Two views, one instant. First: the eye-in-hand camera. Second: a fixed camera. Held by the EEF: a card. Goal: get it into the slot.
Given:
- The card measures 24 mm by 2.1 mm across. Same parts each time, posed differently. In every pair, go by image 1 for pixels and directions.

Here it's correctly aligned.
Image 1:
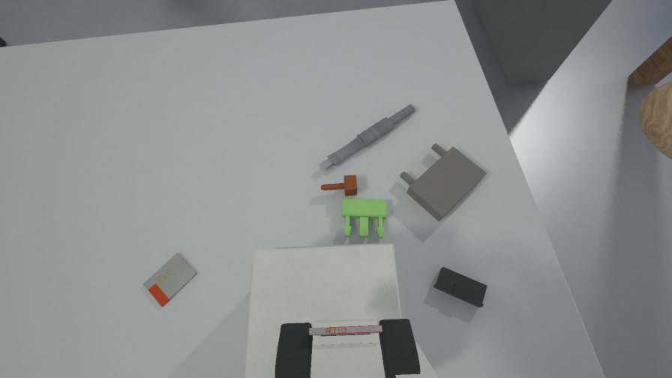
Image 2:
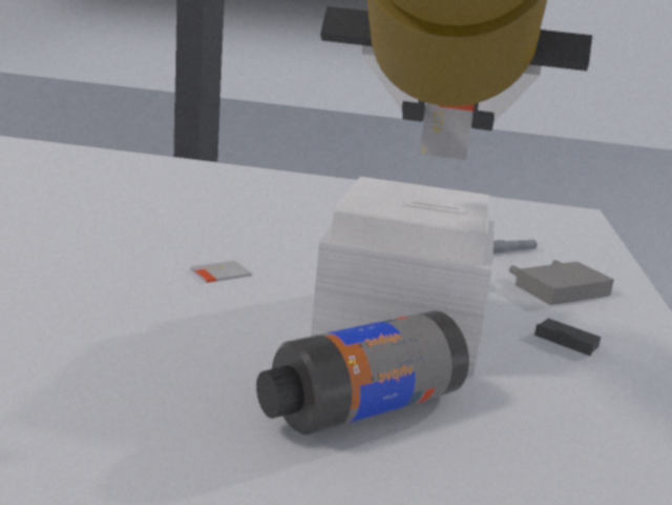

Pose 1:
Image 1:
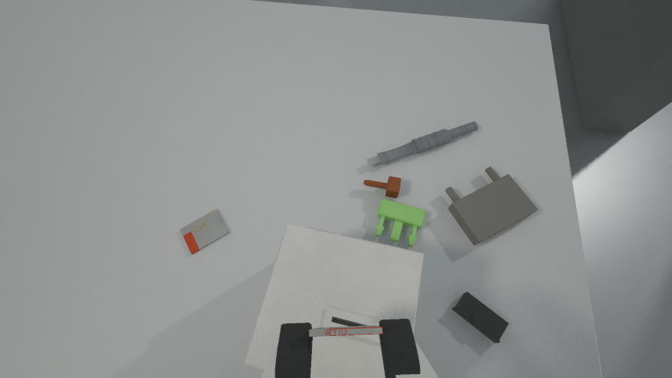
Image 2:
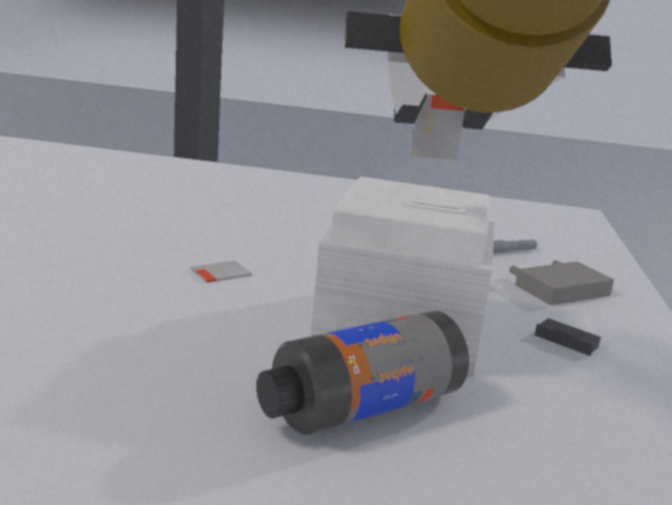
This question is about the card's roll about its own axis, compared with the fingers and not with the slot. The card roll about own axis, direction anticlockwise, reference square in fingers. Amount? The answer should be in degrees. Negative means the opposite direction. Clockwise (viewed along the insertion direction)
0

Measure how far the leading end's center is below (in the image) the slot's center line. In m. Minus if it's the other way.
0.002

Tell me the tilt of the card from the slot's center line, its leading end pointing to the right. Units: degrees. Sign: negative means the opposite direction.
0

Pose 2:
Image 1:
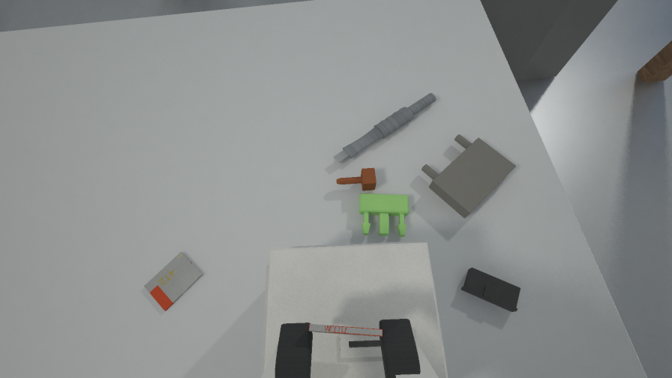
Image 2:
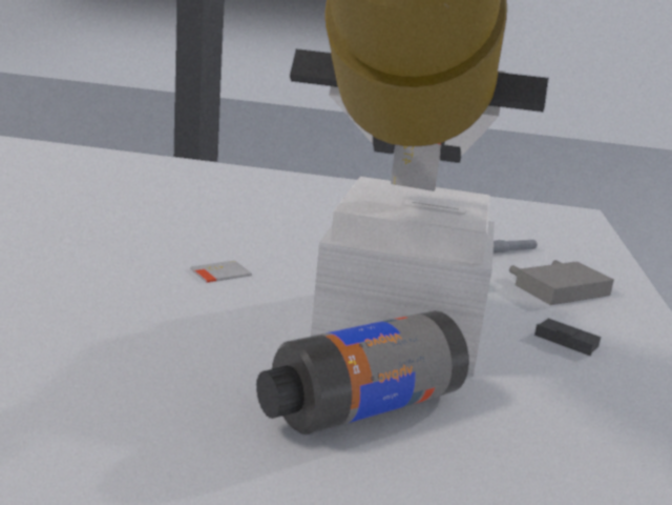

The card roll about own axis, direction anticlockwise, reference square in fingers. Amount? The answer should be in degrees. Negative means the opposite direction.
-6

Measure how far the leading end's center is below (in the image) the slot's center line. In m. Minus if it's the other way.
-0.005

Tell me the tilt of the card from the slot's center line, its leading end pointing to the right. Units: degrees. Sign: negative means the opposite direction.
0

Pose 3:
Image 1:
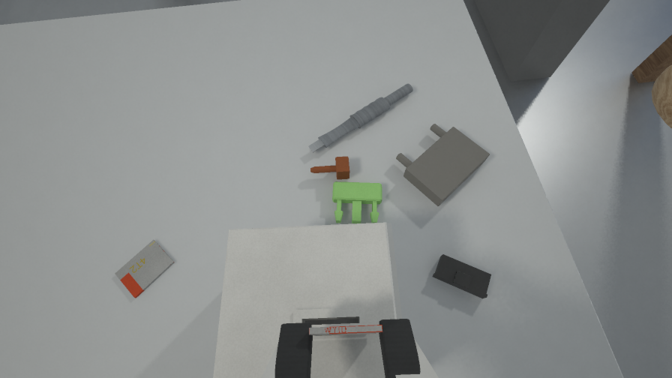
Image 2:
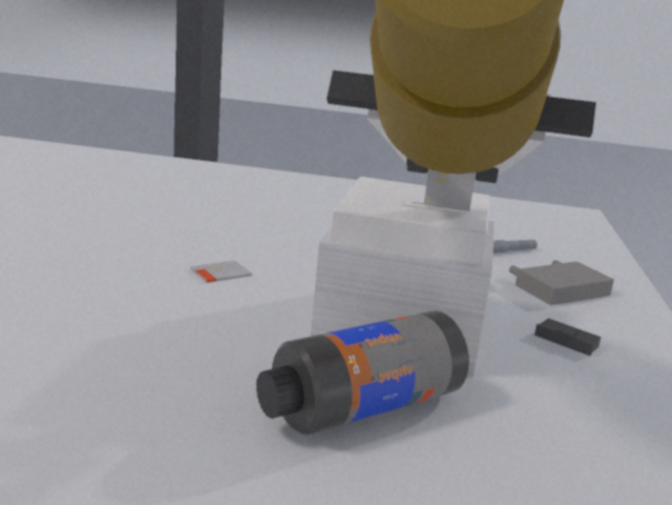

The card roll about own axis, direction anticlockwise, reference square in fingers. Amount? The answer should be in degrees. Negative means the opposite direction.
0

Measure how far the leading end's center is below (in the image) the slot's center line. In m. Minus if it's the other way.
0.004

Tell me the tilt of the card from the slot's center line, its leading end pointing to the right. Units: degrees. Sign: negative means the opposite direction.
0

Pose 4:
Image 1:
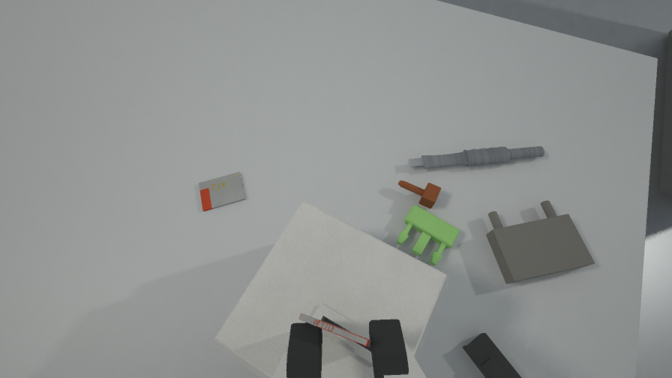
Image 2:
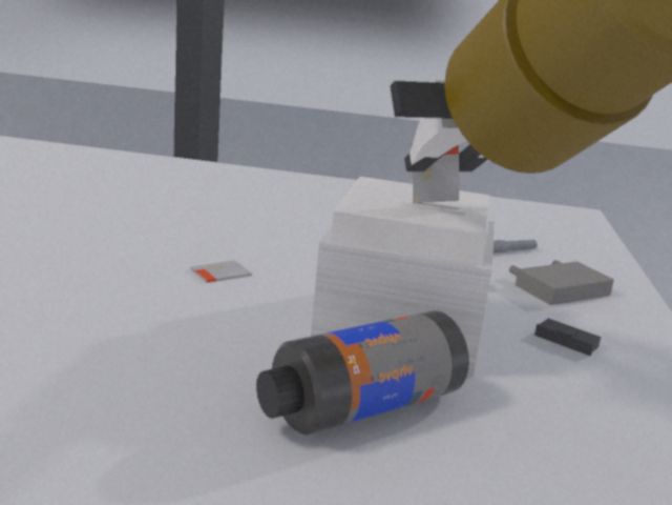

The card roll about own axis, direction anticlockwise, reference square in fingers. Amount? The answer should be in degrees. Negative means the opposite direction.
-22

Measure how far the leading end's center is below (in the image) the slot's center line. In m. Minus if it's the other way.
0.000

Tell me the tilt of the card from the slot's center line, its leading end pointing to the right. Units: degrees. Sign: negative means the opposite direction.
9
